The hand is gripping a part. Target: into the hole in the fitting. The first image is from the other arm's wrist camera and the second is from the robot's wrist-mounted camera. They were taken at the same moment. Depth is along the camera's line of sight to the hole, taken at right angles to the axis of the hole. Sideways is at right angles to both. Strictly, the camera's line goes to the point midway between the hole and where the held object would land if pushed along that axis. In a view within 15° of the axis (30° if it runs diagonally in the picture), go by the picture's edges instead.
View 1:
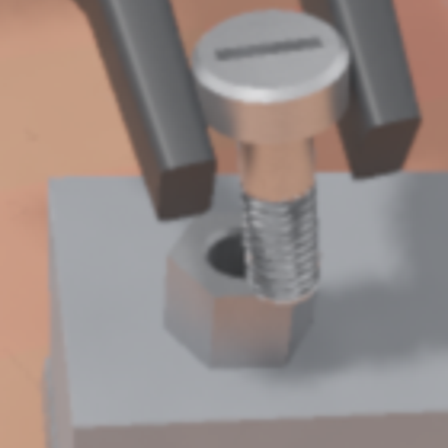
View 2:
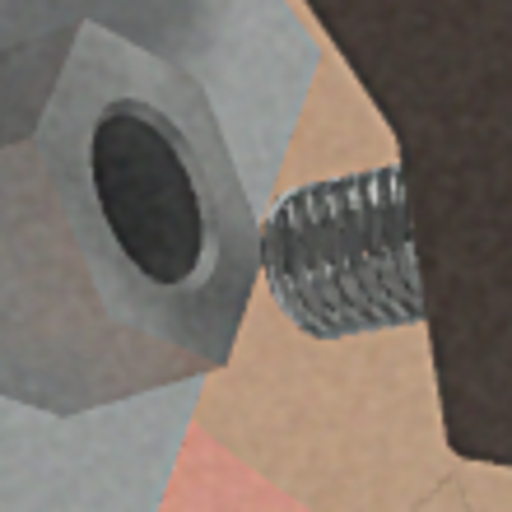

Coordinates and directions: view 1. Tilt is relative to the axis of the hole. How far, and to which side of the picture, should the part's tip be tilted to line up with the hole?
8° to the left
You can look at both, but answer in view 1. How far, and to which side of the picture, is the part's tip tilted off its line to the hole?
8° to the right
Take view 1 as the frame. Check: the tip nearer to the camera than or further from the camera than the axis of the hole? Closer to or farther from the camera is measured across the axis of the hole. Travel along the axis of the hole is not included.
nearer
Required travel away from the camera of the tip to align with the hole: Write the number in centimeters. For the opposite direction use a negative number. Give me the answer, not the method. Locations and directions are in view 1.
0.94
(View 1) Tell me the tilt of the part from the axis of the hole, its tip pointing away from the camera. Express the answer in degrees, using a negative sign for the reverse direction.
2
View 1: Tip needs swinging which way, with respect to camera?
Toward the camera.
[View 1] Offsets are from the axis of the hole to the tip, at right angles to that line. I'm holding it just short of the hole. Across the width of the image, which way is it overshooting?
To the right.
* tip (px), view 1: [284, 281]
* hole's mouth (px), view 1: [244, 252]
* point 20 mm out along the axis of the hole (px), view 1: [255, 132]
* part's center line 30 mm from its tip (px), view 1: [272, 95]
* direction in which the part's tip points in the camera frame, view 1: [0.02, 0.69, 0.72]
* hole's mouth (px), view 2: [157, 195]
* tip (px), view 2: [308, 264]
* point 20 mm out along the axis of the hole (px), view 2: [425, 100]
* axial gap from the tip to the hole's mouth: 0.31 cm
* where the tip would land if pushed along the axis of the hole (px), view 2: [269, 277]
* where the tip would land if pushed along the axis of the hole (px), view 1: [282, 299]
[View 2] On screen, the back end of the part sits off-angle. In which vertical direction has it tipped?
Down
